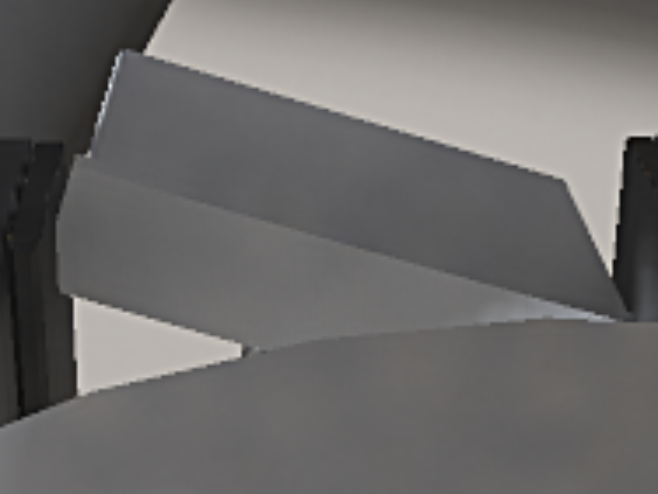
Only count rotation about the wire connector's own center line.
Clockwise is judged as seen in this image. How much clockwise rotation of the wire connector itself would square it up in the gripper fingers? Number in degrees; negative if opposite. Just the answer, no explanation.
-17

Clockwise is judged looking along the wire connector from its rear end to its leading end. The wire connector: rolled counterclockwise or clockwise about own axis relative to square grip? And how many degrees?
Clockwise, 17°
